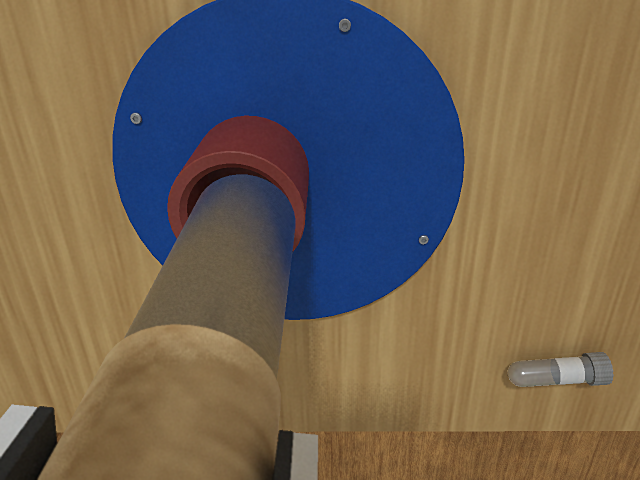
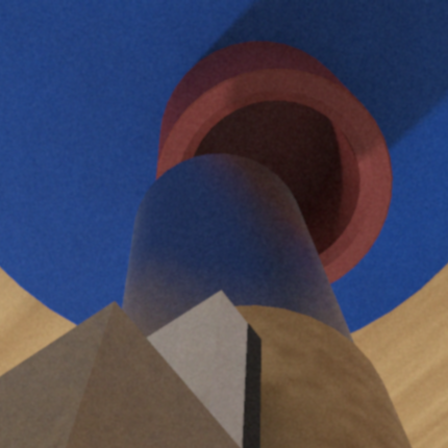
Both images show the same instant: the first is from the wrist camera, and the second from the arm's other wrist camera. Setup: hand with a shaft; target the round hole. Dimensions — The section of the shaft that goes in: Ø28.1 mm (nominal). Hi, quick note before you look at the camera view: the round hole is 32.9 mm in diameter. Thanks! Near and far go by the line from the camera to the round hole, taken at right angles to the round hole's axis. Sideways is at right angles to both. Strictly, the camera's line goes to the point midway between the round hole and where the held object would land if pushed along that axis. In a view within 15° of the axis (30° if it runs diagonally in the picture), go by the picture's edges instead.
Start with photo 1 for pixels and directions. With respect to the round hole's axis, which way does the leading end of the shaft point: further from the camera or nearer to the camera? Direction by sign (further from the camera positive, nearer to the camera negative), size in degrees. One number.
0

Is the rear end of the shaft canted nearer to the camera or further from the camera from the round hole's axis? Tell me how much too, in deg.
0°

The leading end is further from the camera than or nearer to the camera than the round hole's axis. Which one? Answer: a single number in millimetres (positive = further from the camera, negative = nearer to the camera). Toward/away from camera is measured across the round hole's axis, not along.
-11.2

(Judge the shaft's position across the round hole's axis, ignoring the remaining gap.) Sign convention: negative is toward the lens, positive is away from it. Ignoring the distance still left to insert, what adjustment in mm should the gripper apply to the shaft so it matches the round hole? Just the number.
11.2

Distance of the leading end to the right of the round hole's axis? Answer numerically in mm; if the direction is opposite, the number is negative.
2.9

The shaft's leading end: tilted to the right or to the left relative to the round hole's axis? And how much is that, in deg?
0°
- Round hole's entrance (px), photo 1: [236, 217]
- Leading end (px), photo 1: [245, 221]
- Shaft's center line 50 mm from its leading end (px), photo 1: [208, 339]
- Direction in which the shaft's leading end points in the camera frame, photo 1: [0.01, -0.49, 0.87]
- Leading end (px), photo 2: [218, 237]
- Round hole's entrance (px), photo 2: [275, 190]
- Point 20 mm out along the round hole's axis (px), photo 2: [286, 223]
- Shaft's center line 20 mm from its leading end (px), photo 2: [224, 281]
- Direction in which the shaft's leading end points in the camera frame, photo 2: [-0.07, -0.40, 0.91]
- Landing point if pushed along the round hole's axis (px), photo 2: [214, 199]
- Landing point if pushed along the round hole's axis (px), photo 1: [254, 190]

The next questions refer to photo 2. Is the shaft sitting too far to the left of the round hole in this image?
Yes

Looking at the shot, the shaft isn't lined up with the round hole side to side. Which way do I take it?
Right
